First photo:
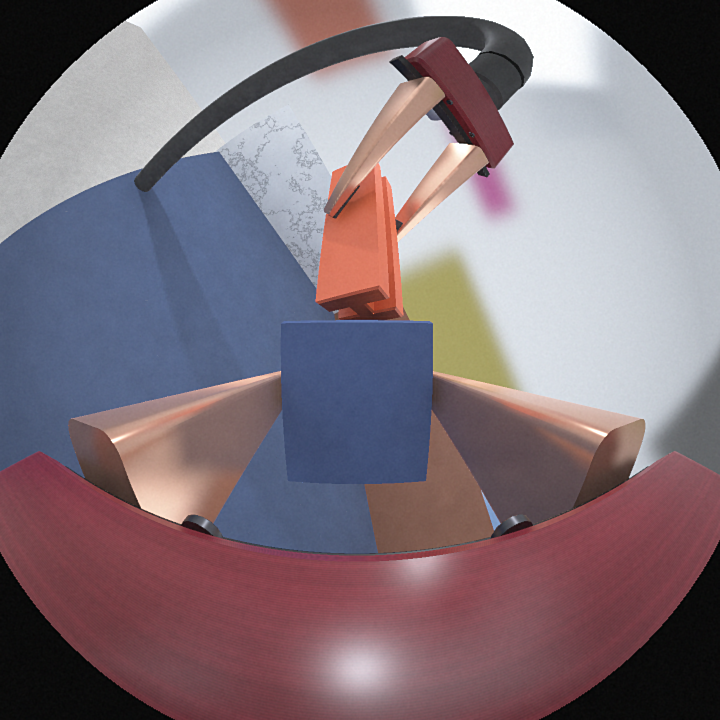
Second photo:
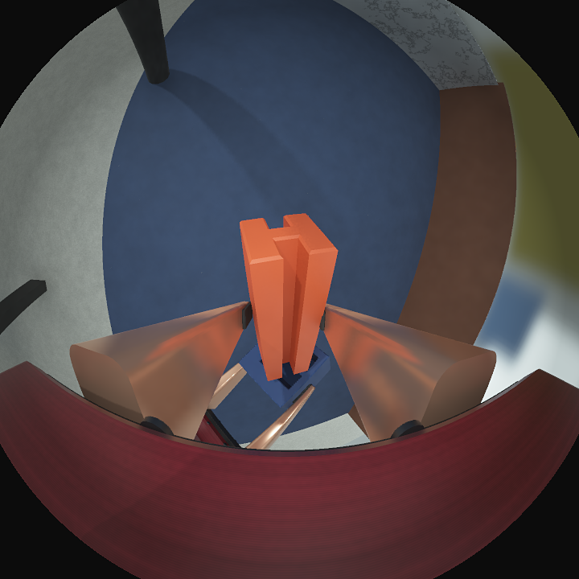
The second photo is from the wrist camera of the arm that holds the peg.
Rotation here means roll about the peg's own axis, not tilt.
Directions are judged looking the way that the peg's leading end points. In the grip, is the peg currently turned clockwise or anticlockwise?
Anticlockwise

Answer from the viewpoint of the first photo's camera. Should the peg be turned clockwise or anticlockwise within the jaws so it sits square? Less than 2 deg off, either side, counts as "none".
Anticlockwise

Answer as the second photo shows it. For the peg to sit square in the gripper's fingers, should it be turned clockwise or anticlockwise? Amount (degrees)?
Clockwise, 17 deg

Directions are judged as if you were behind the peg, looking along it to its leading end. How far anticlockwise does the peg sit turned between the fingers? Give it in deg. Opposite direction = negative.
+17

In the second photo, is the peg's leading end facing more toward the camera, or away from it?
Away
